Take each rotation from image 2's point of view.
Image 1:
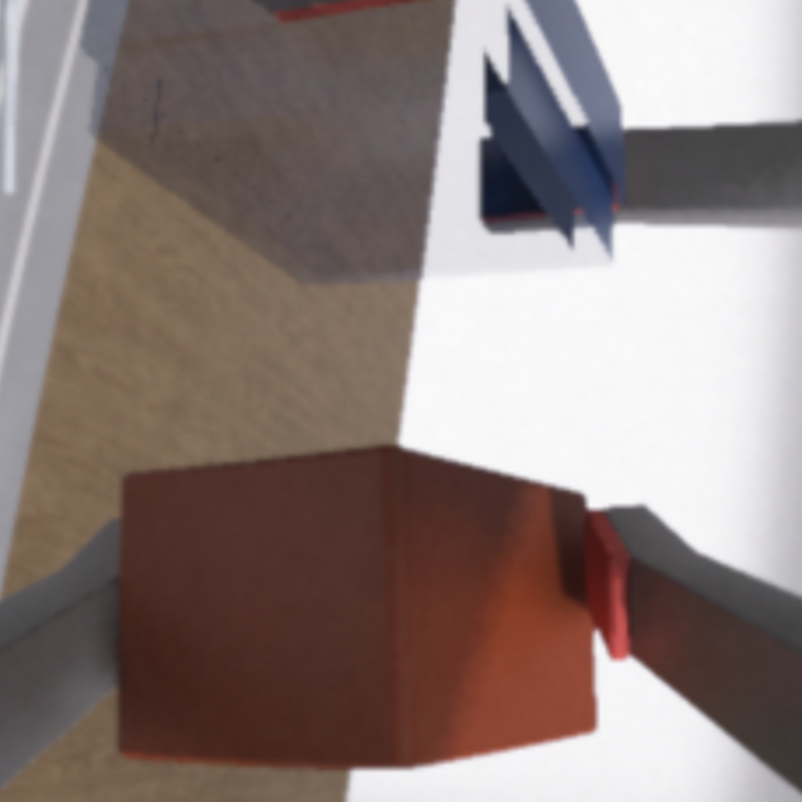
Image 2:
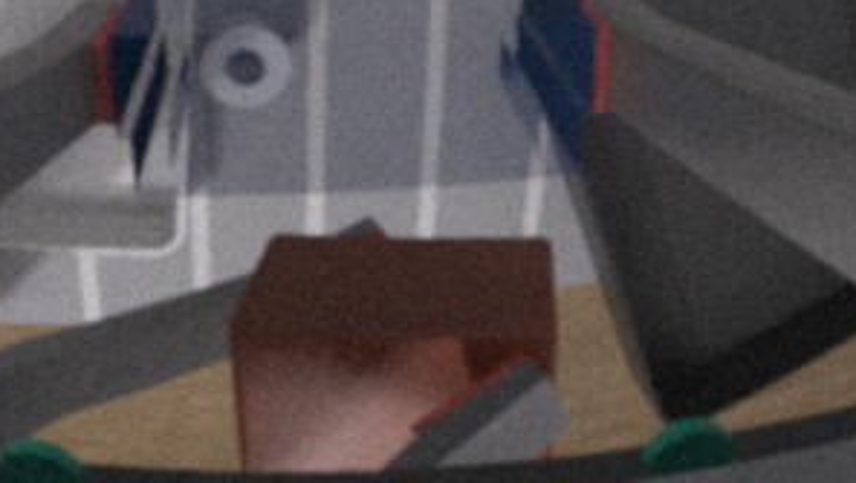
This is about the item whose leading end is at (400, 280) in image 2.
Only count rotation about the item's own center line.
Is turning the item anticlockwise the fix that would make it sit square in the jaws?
yes
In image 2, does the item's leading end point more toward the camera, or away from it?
toward
